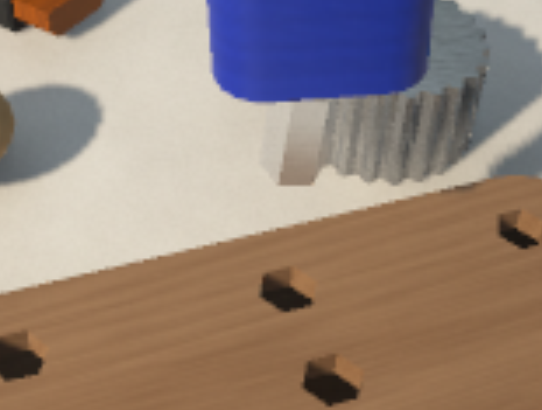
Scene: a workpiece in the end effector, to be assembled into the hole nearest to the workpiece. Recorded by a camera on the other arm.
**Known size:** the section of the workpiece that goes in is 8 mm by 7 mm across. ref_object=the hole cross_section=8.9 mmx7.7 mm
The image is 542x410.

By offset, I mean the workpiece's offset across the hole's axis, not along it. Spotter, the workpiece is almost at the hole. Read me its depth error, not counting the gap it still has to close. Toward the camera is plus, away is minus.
+3.8 mm
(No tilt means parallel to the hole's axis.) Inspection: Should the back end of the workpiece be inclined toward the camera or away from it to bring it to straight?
The back end should be inclined 6.8° away from the camera.
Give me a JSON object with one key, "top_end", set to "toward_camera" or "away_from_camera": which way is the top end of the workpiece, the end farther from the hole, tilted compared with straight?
{"top_end": "toward_camera"}
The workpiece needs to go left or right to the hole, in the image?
Right
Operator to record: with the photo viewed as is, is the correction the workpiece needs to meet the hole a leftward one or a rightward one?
Rightward
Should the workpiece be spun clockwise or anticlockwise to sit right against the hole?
anticlockwise
